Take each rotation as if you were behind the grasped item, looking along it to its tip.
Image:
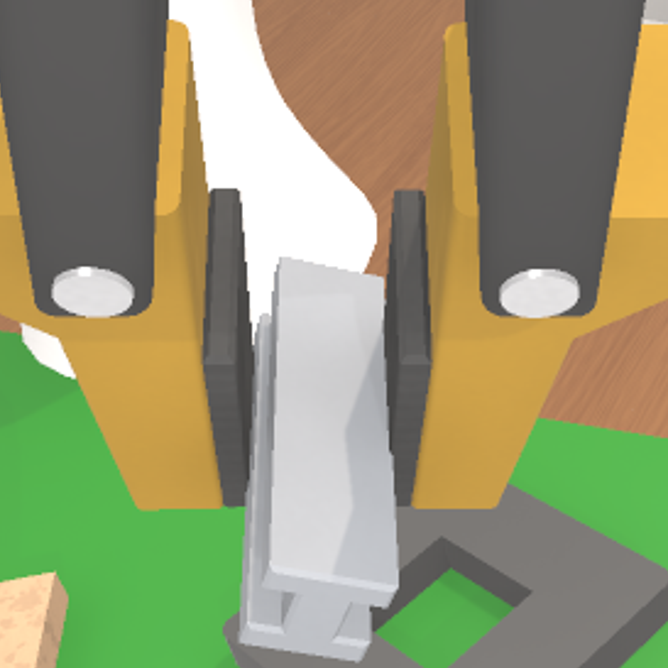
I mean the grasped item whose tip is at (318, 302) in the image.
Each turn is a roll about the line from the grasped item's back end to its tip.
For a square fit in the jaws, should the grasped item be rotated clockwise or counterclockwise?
Counterclockwise
